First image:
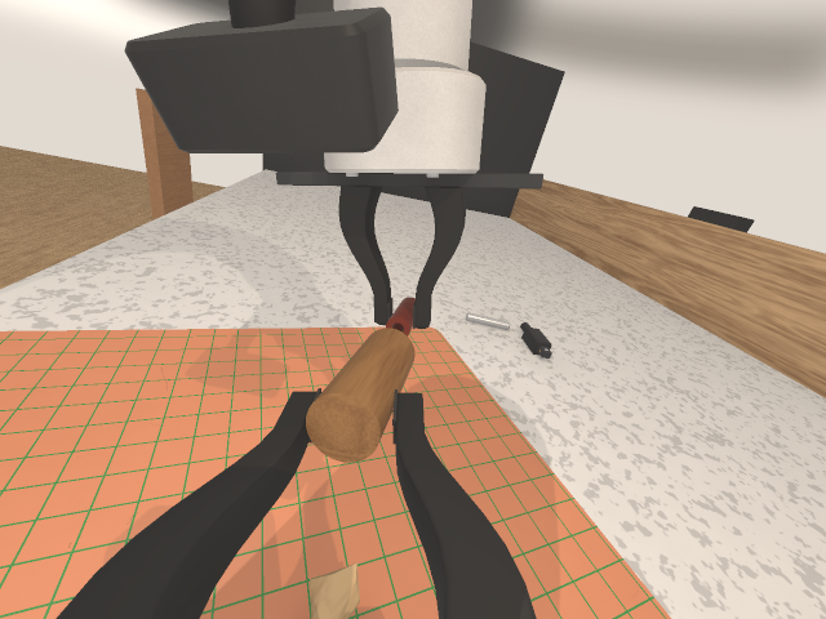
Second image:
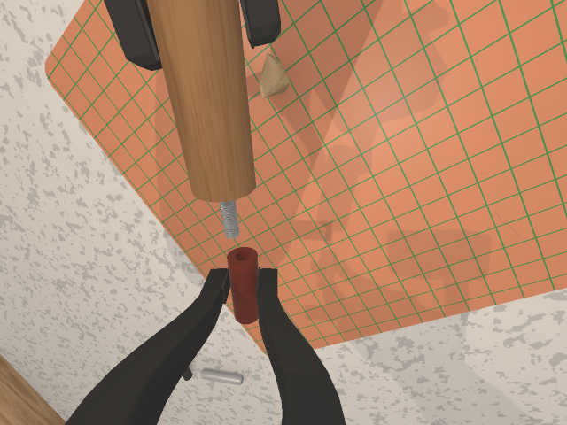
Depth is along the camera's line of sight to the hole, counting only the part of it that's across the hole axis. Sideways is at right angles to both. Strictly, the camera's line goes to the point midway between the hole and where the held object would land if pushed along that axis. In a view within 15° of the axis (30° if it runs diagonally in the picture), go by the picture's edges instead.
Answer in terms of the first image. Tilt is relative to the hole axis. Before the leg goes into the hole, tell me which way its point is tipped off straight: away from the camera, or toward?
Away
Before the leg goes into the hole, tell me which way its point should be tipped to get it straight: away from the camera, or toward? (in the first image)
Toward
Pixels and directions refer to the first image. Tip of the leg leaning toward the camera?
No
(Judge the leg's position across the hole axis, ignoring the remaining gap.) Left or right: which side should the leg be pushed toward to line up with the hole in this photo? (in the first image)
left
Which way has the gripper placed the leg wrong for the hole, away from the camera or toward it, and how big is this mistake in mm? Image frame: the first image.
Toward the camera, 1.9 mm.
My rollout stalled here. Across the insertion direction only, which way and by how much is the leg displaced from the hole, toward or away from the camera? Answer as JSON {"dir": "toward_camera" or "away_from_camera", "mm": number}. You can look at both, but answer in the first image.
{"dir": "toward_camera", "mm": 1.9}
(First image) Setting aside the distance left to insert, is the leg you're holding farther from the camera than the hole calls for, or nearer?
Nearer
